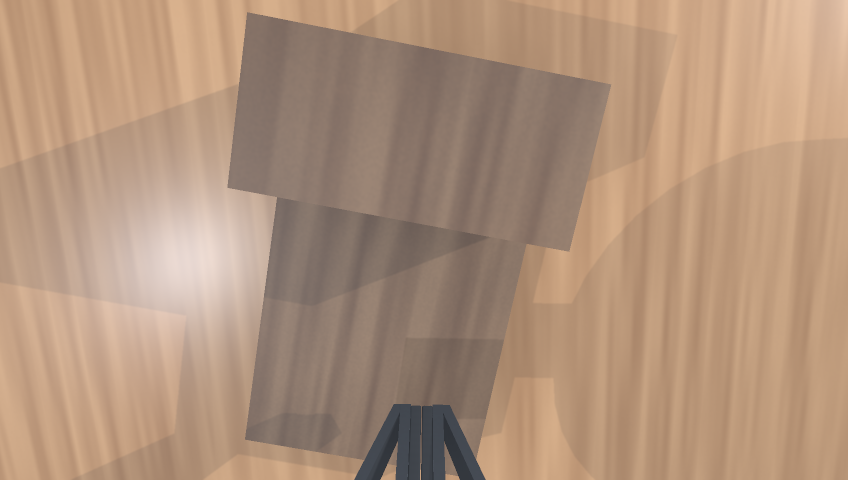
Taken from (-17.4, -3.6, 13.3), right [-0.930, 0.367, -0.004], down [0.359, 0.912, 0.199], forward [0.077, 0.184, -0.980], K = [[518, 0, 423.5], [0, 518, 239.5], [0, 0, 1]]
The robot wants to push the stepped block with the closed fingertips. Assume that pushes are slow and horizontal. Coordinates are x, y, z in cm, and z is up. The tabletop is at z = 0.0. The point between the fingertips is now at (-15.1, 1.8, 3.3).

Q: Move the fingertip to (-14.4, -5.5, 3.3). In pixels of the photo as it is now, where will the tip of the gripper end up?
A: (239, 98)

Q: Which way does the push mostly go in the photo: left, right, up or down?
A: up

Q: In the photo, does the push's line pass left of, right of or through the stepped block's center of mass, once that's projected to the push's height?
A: Left of it

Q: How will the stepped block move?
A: It slides, and turns clockwise by about 15° (seen from above).
